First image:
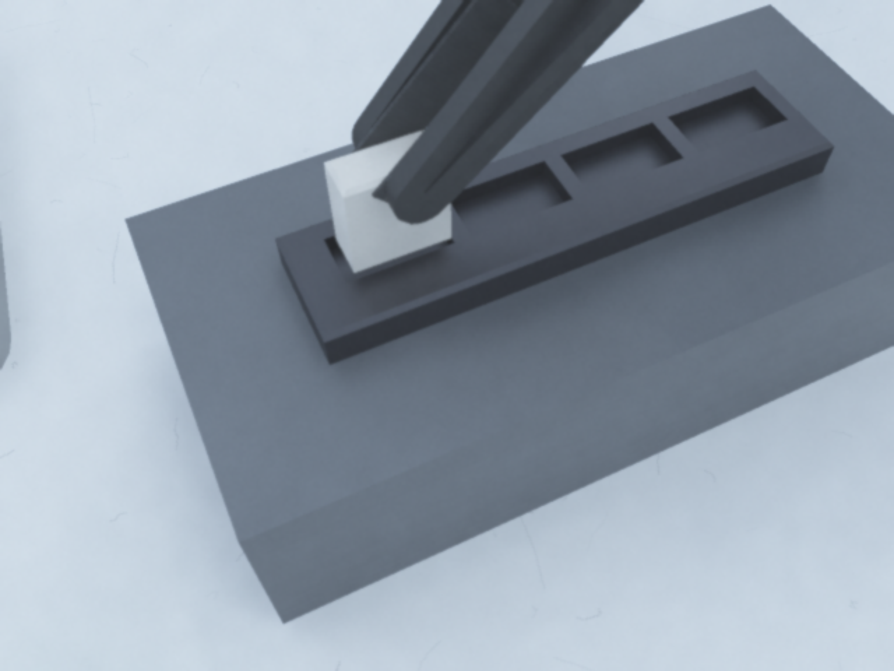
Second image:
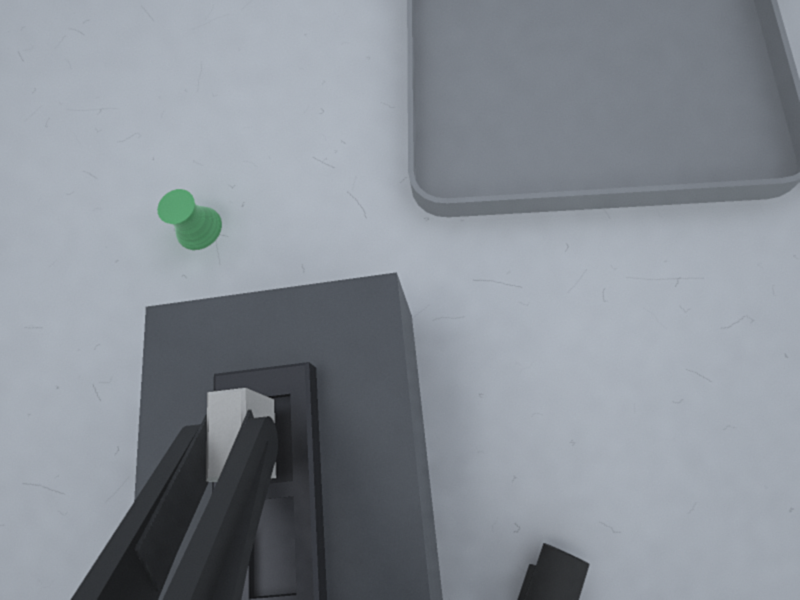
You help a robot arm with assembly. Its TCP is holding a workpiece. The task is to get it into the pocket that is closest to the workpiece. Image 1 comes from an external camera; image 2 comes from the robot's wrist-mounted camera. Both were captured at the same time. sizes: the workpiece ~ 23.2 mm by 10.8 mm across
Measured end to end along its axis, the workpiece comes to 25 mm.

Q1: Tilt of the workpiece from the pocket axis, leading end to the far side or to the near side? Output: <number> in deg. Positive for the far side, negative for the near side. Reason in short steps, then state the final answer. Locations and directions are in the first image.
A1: Leading end at [393, 241]
20 mm back along its center line: [388, 177]
If it were straight, that would be at [387, 177]
The difference has a component of 0.5 px to the far side
At about 3.5 px/mm, that's 0.5 / 3.5 = 0.1 mm
Its tail end leans asin(0.1 / 20) = 0° that way
=> 0
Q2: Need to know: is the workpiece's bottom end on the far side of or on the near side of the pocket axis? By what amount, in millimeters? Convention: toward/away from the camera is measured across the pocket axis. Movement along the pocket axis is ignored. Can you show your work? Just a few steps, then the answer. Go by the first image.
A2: The first image: leading end at [393, 241], pocket at [388, 241]
The second image: leading end at [258, 440], pocket at [269, 438]
Let g be the gap along the axis, d the offset away from the first image's camera, and s the offset to the right in the first image
s ≈ 1.1 mm
In the first image it looks -0.1 mm out along the axis: 0.65 g + 0.76 d = -0.1
In the second image it looks 3.0 mm out along the axis: 0.35 g - 0.94 d = 3.0
Solving: g = 2.5 mm, d = -2.3 mm
=> near side, 2.3 mm
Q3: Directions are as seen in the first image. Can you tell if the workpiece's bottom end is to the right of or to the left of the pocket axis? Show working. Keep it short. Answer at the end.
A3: Leading end at [393, 241], pocket at [388, 241]
Gap along the axis ≈ 2.5 mm
Pushed straight in, it lands at [394, 248]
Its miss has a component of 5.0 px right
Scale that way ≈ 4.4 px/mm
Offset = 5.0 / 4.4 = 1.1 mm
=> right
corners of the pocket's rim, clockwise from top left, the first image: [323, 239], [429, 201], [454, 243], [346, 283]
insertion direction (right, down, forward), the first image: [0.02, 0.57, 0.82]
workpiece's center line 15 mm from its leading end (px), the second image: [239, 436]
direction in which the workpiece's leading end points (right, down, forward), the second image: [0.12, 0.31, 0.94]
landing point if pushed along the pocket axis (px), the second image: [261, 440]
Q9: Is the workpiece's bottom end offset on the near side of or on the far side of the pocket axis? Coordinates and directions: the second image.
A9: far side
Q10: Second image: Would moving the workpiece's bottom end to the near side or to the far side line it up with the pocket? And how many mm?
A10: near side, 2.3 mm
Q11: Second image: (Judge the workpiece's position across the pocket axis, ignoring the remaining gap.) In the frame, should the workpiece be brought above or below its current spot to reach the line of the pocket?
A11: Above
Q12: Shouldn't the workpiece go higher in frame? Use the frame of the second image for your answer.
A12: Yes
